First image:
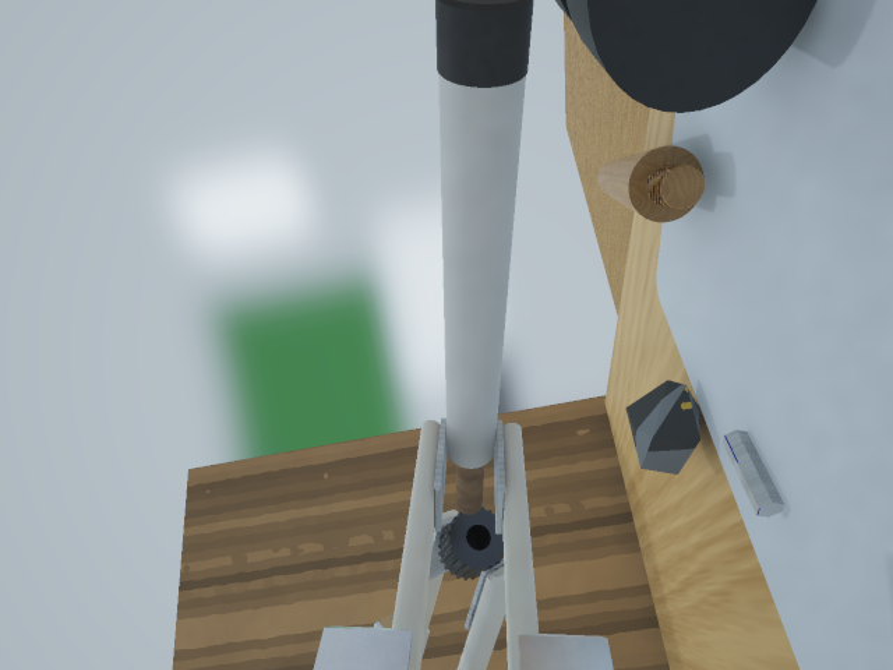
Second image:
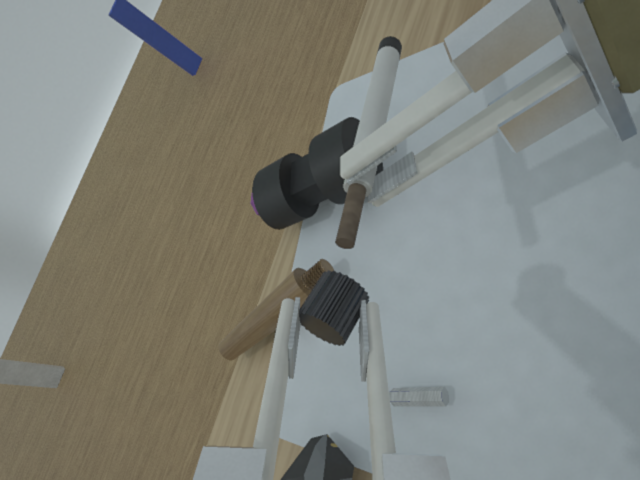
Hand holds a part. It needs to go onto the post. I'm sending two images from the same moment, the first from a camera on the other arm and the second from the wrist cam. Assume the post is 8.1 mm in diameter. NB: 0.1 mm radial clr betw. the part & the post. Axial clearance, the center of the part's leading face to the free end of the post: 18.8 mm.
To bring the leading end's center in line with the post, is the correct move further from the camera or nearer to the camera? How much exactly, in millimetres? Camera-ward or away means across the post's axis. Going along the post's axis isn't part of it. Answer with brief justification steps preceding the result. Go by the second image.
The second image: leading end at [345, 287], post at [344, 243]
The first image: leading end at [478, 537], post at [469, 502]
Let g be the gap along the axis, d the offset away from the second image's camera, and s the offset to the right in the second image
s ≈ 4.0 mm
In the second image it looks 16.3 mm out along the axis: 0.85 g + 0.53 d - 0.01 s = 16.3
In the first image it looks 10.9 mm out along the axis: 0.48 g - 0.66 d + 0.58 s = 10.9
Solving: g = 18.8 mm, d = 0.7 mm
So: Nearer, 0.7 mm

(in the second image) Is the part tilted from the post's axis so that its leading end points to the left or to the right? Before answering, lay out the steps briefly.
Leading end at [345, 287]
10 mm back along its center line: [332, 308]
If it were straight, that would be at [340, 311]
The difference has a component of 7.9 px to the left
At about 2.69 px/mm, that's 7.9 / 2.69 = 2.9 mm
Its back end leans asin(2.9 / 10) = 17° that way, so its leading end points to the right
So: Right
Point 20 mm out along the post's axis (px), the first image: [468, 532]
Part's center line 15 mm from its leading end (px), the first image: [468, 547]
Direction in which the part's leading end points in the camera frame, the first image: [0.21, -0.51, -0.84]
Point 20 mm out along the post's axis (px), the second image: [334, 287]
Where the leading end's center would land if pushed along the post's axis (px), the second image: [354, 246]
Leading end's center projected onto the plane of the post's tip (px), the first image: [480, 509]
